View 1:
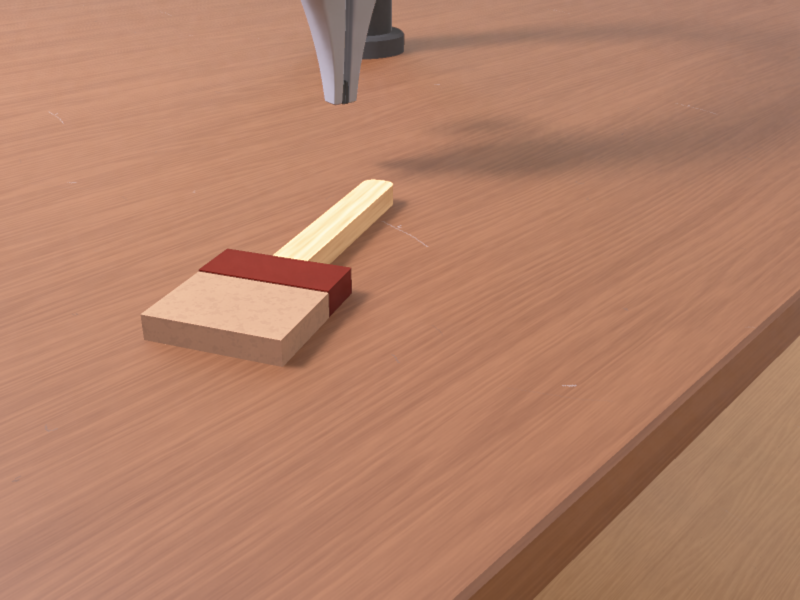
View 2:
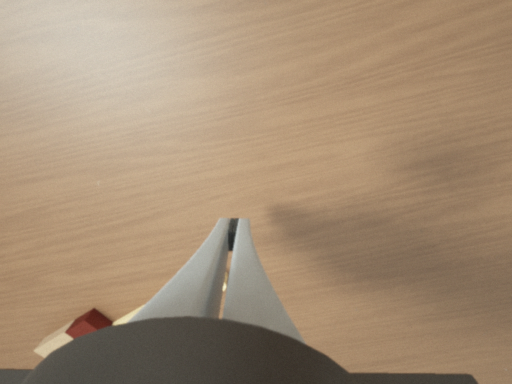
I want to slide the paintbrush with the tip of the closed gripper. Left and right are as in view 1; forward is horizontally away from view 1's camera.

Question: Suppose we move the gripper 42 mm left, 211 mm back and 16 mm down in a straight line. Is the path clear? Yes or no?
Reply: Yes
